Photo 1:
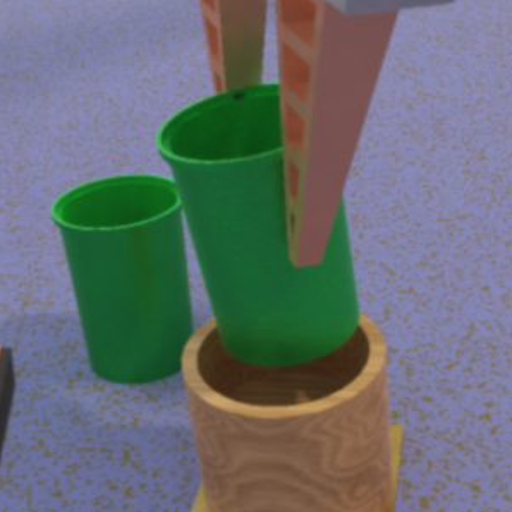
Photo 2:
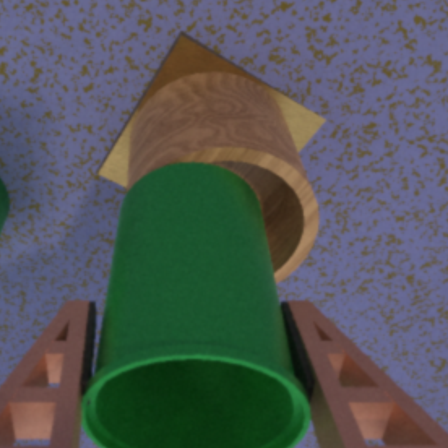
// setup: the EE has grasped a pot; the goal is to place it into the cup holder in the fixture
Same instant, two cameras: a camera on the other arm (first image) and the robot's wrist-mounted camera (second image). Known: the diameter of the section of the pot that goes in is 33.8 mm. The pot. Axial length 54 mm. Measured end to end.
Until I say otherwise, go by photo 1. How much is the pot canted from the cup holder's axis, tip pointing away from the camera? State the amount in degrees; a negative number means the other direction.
-1
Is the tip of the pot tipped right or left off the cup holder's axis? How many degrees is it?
Right, 5 degrees
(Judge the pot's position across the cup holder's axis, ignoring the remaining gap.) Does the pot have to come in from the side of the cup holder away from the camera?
Yes
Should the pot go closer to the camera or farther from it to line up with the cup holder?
Closer
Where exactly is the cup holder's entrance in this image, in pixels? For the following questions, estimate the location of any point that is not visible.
[282, 351]
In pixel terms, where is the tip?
[289, 323]
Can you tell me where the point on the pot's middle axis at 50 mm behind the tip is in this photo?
[249, 136]
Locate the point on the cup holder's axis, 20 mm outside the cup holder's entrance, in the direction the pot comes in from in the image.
[274, 280]
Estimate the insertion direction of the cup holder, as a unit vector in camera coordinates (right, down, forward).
[0.14, 0.85, 0.51]
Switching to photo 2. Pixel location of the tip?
[189, 219]
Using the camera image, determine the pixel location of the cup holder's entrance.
[220, 232]
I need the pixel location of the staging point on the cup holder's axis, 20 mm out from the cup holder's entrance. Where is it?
[229, 287]
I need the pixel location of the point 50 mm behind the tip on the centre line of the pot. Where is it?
[192, 403]
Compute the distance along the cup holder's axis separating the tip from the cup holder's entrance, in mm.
2 mm
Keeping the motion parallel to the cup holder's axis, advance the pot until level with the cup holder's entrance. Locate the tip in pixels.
[189, 216]
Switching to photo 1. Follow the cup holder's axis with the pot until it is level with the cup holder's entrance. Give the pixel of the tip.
[289, 328]
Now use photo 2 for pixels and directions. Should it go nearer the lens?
No
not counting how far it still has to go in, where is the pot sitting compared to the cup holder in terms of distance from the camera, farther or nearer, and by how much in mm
nearer, 6 mm
